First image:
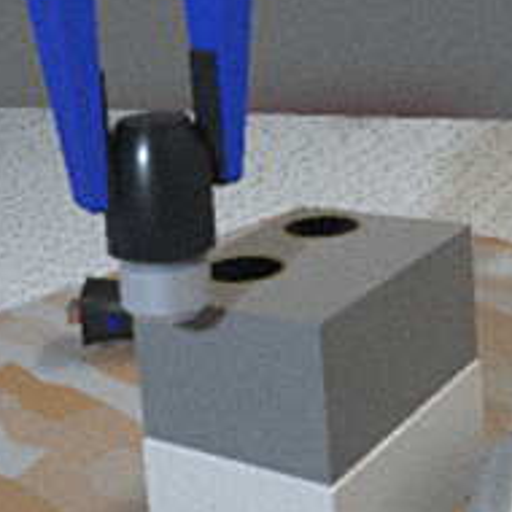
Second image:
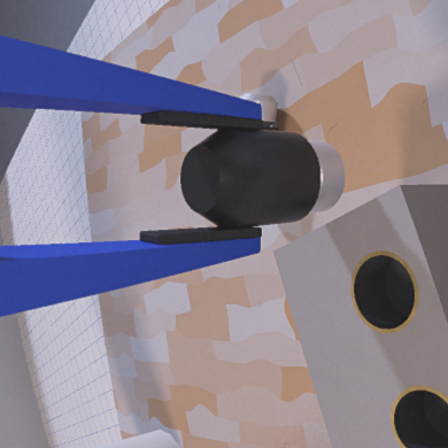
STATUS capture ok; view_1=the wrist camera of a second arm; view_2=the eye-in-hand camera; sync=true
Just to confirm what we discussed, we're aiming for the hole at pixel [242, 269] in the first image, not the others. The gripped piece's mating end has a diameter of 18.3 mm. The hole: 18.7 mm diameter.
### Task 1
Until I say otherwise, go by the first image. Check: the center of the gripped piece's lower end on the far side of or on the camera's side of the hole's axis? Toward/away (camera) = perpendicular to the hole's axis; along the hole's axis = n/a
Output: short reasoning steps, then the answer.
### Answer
The first image: tip at [167, 313], hole at [242, 269]
The second image: tip at [324, 176], hole at [383, 292]
Let g be the gap along the axis, d the offset away from the first image's camera, and s the offset to the right in the first image
s ≈ -16.9 mm
In the first image it looks -7.6 mm out along the axis: 0.95 g + 0.32 d + 0.01 s = -7.6
In the second image it looks 7.2 mm out along the axis: 0.6 g - 0.54 d + 0.58 s = 7.2
Solving: g = 2.0 mm, d = -29.2 mm
So: Camera's side
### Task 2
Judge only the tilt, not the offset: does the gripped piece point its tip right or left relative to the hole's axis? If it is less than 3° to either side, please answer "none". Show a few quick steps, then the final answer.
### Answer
Tip at [167, 313]
30 mm back along its center line: [156, 168]
If it were straight, that would be at [153, 169]
The difference has a component of 2.7 px right
At about 5.04 px/mm, that's 2.7 / 5.04 = 0.5 mm
Its tail end leans asin(0.5 / 30) = 1° that way, so its tip points left
So: none
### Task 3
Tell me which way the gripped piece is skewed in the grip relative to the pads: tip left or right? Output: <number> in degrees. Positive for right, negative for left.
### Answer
-1
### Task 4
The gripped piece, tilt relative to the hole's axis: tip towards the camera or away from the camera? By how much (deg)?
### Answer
1° towards
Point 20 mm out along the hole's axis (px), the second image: [329, 305]
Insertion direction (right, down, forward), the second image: [0.72, 0.01, 0.69]
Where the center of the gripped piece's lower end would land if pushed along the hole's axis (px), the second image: [329, 176]
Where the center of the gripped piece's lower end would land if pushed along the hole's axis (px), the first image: [168, 321]
